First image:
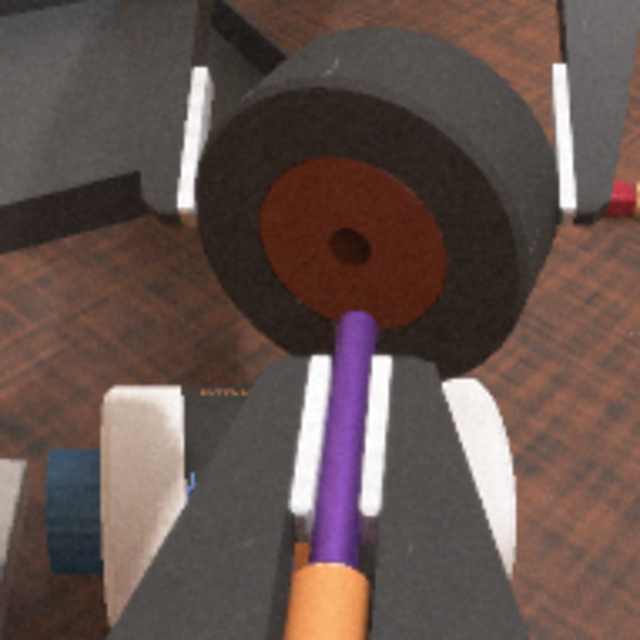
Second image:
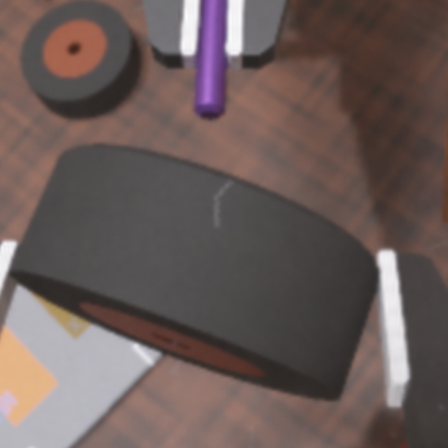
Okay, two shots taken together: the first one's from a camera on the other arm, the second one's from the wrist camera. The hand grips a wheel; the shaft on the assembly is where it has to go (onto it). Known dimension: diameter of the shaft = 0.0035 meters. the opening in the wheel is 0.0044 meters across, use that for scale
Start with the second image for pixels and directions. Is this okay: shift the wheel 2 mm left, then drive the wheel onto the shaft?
Not yet. Swing the wheel's tail end 18° right and 5° towards the camera, pivoting on its leading end. Then make that move, and guide it straight on.
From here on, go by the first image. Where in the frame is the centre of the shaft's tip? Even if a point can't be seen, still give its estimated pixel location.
(357, 322)
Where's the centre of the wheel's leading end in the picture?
(350, 247)
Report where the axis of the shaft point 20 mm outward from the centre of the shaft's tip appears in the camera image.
(370, 197)
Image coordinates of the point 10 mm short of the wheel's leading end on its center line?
(386, 199)
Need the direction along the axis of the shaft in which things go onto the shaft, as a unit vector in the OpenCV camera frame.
[-0.07, 0.49, -0.87]
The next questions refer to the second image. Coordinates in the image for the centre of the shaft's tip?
(209, 115)
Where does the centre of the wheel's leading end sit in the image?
(219, 218)
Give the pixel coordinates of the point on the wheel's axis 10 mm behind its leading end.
(185, 307)
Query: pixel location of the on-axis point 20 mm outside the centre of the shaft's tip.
(200, 293)
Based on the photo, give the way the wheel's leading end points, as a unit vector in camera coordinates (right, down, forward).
[0.35, -0.84, 0.42]
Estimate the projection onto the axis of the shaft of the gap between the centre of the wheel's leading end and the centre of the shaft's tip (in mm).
12 mm
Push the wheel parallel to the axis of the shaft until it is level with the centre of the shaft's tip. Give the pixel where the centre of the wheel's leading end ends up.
(223, 117)
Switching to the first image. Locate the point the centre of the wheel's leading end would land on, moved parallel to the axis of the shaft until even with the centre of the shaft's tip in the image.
(340, 325)
